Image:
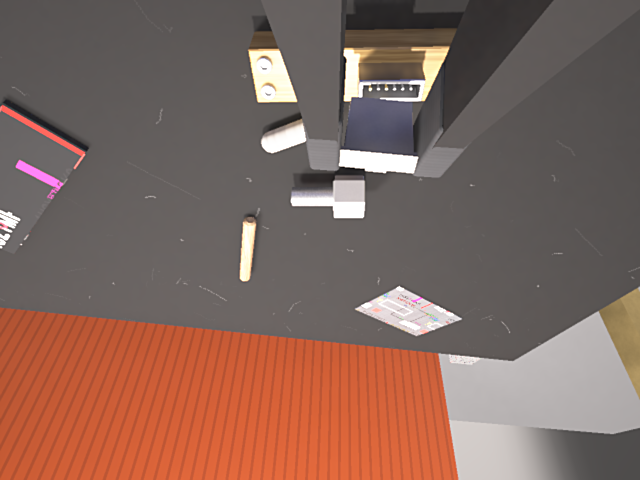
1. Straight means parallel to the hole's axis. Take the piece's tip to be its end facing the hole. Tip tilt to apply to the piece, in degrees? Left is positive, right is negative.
+5°
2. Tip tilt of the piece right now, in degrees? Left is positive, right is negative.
-5°
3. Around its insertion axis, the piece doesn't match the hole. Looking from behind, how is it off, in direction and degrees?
Clockwise by 3°
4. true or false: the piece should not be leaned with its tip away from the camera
true
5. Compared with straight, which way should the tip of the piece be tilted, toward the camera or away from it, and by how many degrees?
Toward the camera, 2°
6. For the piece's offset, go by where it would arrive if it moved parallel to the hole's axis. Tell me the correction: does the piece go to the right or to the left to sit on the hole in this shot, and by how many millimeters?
To the right, 4.2 millimeters
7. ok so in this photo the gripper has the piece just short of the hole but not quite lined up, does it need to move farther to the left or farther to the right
farther to the right
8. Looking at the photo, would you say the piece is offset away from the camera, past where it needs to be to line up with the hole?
No
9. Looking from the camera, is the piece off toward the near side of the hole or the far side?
Near side
